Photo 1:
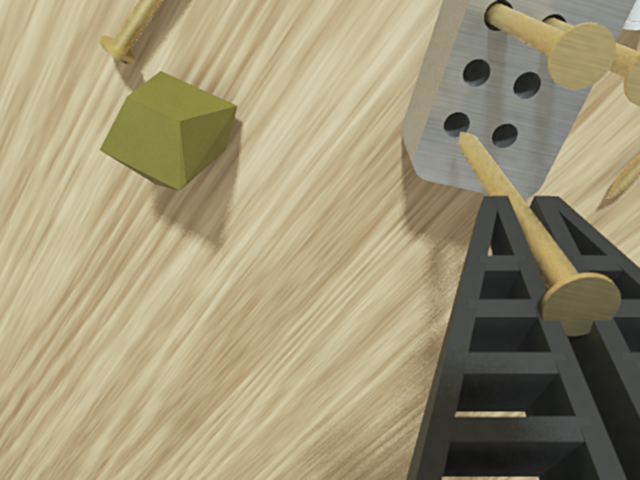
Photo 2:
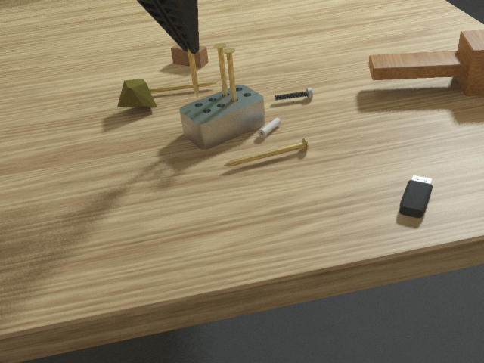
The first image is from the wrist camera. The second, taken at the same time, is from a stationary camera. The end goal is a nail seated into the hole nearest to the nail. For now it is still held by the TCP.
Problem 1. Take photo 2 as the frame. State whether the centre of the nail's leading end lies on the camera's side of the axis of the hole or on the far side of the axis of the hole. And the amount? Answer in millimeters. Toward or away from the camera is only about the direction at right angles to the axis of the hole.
0.6 mm to the far side

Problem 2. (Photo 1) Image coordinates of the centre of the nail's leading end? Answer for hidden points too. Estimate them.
[461, 133]

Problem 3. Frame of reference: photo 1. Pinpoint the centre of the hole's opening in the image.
[456, 124]

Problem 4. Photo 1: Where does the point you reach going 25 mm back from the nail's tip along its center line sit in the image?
[486, 169]

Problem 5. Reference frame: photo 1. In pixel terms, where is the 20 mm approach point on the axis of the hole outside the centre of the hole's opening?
[474, 150]

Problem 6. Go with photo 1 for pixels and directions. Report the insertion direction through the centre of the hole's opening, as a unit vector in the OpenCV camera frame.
[0.00, -0.53, 0.85]

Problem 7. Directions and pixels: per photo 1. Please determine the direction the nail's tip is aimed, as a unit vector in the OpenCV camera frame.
[0.00, -0.52, 0.85]

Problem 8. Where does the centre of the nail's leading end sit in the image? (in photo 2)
[197, 97]

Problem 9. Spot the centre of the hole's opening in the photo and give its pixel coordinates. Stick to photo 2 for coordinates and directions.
[198, 105]

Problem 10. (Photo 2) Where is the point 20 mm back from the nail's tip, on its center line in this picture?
[194, 78]

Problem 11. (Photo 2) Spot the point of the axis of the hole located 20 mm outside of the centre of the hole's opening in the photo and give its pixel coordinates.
[195, 86]

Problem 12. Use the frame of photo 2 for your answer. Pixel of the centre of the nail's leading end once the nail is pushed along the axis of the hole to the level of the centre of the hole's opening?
[198, 104]

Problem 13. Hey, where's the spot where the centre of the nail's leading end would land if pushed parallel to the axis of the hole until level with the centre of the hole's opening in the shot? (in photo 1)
[454, 123]
